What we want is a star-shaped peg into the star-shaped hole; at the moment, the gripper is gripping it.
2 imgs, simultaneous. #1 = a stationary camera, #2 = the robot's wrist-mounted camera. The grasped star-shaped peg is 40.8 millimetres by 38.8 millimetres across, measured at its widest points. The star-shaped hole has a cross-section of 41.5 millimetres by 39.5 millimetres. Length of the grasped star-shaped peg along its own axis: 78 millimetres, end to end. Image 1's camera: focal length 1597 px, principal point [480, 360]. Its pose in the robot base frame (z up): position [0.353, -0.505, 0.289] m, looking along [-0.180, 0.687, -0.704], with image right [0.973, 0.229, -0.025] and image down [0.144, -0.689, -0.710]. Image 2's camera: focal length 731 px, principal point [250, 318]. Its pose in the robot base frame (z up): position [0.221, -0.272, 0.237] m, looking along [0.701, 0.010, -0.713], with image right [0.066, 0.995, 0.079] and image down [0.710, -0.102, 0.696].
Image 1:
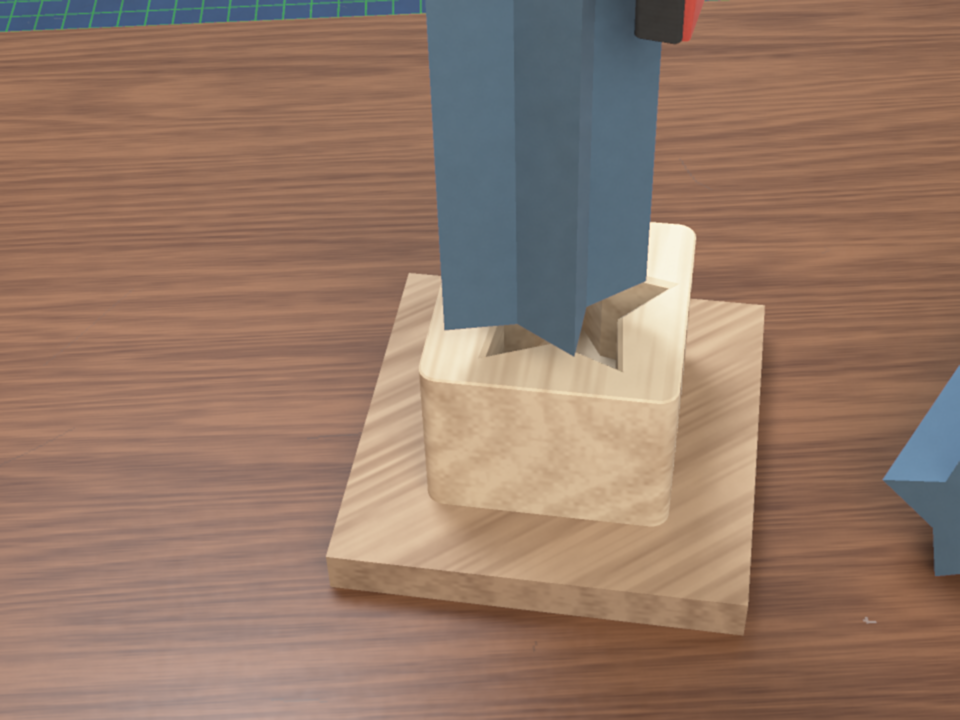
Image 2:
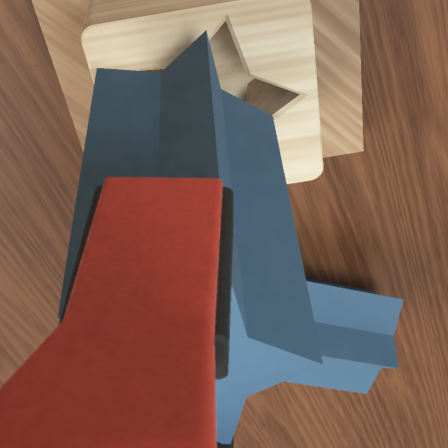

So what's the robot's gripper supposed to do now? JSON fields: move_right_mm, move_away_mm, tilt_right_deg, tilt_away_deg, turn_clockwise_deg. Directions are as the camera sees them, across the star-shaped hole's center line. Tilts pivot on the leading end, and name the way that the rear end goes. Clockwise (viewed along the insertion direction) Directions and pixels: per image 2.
{"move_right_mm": 7.6, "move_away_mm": 3.6, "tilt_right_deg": 0, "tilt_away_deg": 0, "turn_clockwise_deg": -8}
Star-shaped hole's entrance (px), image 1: [562, 297]
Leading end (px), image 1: [534, 283]
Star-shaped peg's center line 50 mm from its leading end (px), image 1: [534, 65]
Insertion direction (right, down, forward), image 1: [0.03, 0.71, 0.70]
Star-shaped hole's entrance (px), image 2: [212, 110]
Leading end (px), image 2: [180, 118]
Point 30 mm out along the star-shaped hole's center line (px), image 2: [217, 179]
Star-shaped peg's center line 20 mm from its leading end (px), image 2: [181, 165]
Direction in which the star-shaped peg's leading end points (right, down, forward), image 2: [-0.08, -0.70, 0.71]
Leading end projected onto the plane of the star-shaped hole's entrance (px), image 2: [179, 98]
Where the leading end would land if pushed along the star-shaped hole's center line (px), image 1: [535, 319]
